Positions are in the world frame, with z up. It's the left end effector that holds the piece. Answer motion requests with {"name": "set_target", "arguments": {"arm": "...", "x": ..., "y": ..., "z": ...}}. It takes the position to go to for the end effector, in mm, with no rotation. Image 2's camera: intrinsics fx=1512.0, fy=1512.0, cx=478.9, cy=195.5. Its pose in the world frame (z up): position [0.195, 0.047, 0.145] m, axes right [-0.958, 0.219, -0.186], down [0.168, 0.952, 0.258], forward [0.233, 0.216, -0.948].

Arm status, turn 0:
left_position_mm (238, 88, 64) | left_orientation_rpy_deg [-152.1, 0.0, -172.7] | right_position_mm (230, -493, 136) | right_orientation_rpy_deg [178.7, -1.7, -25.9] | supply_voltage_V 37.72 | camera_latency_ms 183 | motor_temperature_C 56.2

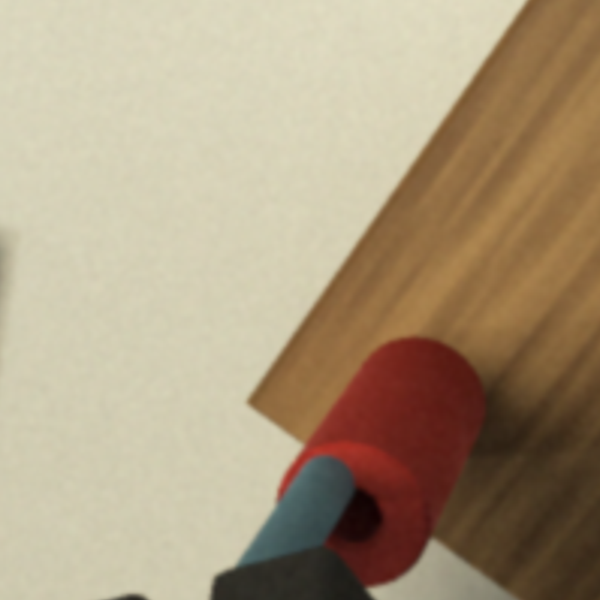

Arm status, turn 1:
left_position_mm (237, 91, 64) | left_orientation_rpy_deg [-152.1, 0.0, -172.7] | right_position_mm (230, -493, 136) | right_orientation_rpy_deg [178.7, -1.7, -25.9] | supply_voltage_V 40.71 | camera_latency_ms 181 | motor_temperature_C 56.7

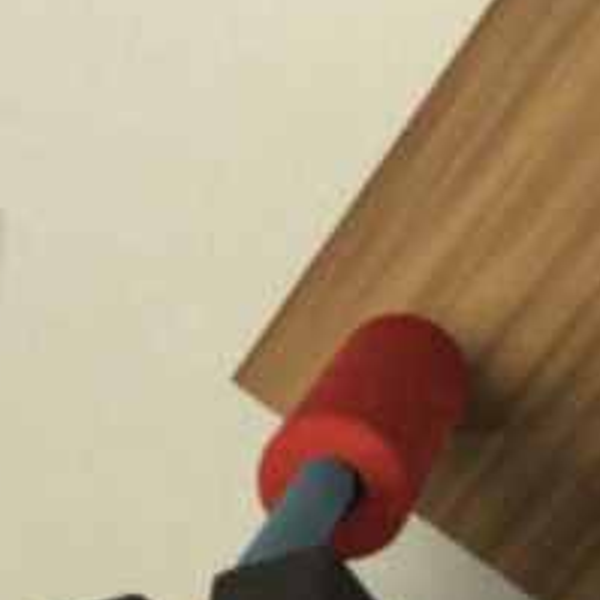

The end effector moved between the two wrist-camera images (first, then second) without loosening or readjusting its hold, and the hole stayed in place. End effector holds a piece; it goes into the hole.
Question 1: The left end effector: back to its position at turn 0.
{"name": "set_target", "arguments": {"arm": "left", "x": 238, "y": 88, "z": 64}}

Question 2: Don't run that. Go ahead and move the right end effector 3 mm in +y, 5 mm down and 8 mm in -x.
{"name": "set_target", "arguments": {"arm": "right", "x": 222, "y": -490, "z": 131}}
